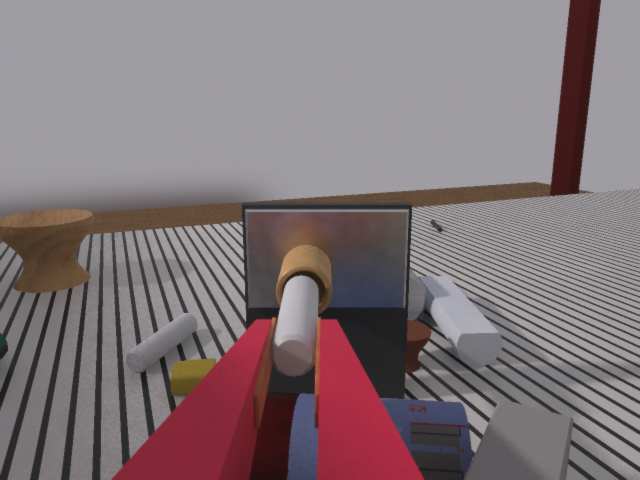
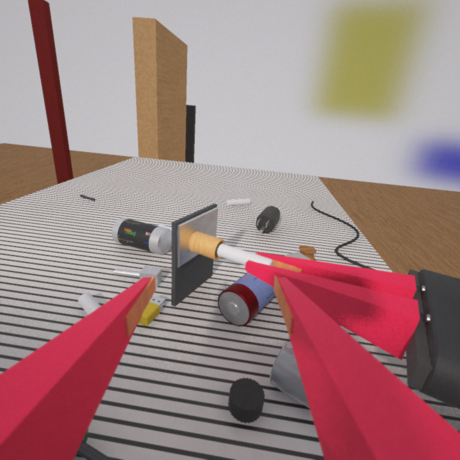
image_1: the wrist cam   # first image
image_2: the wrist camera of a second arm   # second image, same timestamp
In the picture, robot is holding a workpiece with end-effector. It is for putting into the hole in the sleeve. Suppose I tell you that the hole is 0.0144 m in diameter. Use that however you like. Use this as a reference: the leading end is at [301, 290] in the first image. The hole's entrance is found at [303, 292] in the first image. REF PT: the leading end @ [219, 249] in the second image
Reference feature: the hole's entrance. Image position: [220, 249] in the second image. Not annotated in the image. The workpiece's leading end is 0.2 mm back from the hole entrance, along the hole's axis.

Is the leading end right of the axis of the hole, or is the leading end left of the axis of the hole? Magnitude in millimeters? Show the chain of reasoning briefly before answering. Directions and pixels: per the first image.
Leading end at [301, 290], hole at [303, 292]
Gap along the axis ≈ 0.2 mm
Pushed straight in, it lands at [301, 290]
Its miss has a component of 2.4 px left
Scale that way ≈ 3.08 px/mm
Offset = 2.4 / 3.08 = 0.8 mm
Final answer: left, 0.8 mm
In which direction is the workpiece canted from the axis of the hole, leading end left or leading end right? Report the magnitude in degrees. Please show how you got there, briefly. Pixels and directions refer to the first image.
Leading end at [301, 290]
30 mm back along its center line: [296, 329]
If it were straight, that would be at [296, 329]
The difference has a component of 0.0 px left
At about 3.73 px/mm, that's 0.0 / 3.73 = 0.0 mm
Its tail end leans asin(0.0 / 30) = 0° that way
Final answer: 0°
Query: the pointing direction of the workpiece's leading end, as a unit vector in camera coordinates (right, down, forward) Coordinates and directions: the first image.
[0.00, -0.24, 0.97]
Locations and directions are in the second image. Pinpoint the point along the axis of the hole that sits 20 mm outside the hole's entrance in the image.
[241, 257]
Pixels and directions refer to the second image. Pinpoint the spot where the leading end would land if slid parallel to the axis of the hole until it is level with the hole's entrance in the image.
[219, 249]
